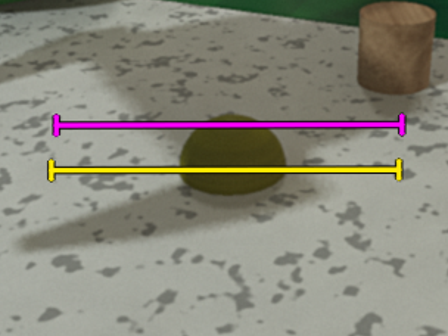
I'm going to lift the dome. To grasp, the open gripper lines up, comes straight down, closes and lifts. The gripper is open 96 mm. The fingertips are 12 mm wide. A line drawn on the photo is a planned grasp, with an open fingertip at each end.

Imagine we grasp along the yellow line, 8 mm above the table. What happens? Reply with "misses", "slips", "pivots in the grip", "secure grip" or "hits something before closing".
slips
